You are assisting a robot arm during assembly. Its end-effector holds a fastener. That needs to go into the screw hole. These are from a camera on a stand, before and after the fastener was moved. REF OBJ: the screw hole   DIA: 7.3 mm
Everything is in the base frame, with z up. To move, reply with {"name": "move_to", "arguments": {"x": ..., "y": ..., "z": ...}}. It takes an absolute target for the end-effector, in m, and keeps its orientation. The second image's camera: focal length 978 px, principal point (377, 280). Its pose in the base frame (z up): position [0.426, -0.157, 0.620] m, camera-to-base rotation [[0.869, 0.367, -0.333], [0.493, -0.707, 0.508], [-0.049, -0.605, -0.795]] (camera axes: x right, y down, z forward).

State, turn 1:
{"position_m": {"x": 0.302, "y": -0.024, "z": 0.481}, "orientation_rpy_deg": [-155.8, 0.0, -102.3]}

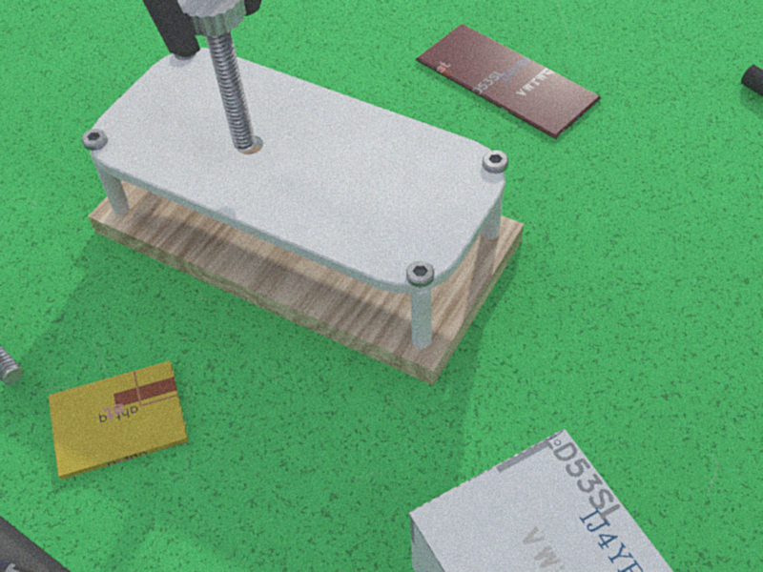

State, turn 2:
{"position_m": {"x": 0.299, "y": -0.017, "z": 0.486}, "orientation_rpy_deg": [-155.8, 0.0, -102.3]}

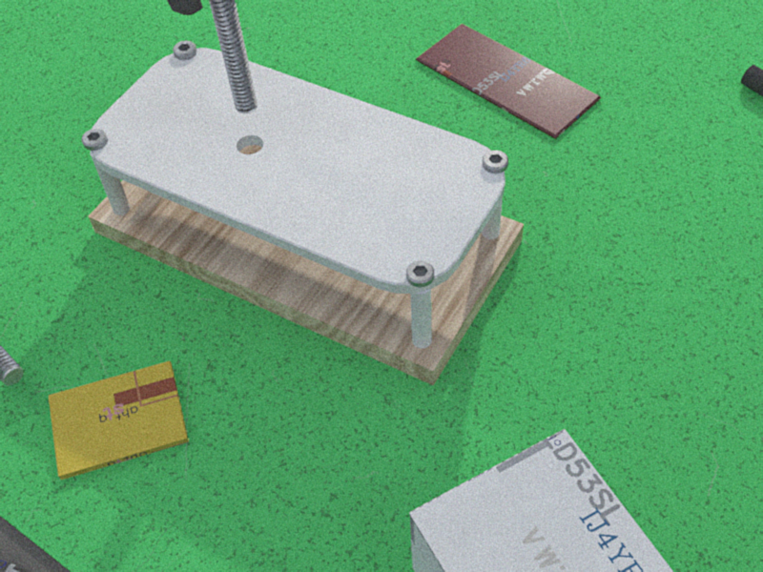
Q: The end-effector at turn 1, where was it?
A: {"x": 0.302, "y": -0.024, "z": 0.481}
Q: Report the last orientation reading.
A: [-155.8, 0.0, -102.3]
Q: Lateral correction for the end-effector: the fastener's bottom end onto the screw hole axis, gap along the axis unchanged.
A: {"name": "move_to", "arguments": {"x": 0.298, "y": -0.018, "z": 0.486}}
